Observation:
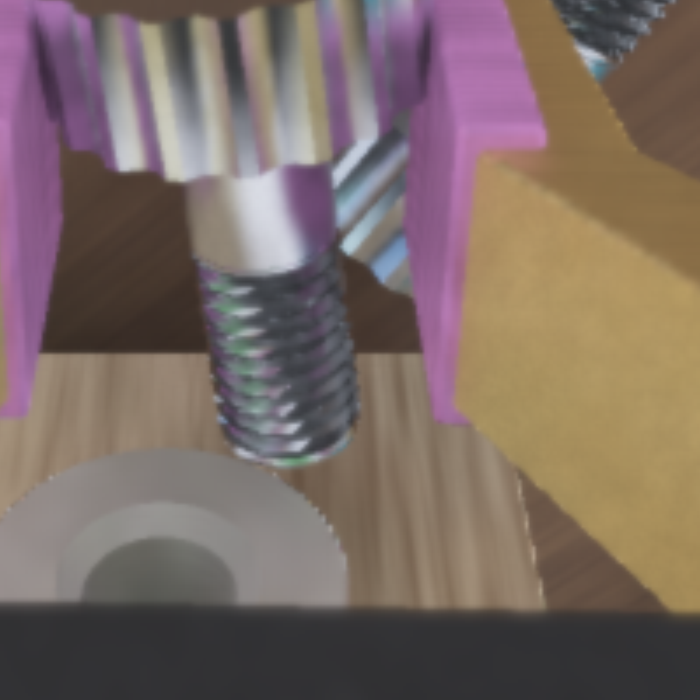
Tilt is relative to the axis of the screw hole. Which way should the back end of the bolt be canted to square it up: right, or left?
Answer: It should be canted right.

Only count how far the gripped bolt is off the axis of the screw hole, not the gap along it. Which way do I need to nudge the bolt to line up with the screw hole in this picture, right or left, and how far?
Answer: Left, 11 mm

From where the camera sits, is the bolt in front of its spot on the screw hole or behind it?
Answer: behind

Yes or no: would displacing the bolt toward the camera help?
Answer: Yes

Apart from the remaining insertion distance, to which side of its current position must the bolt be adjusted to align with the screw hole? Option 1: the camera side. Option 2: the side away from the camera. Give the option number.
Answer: 1
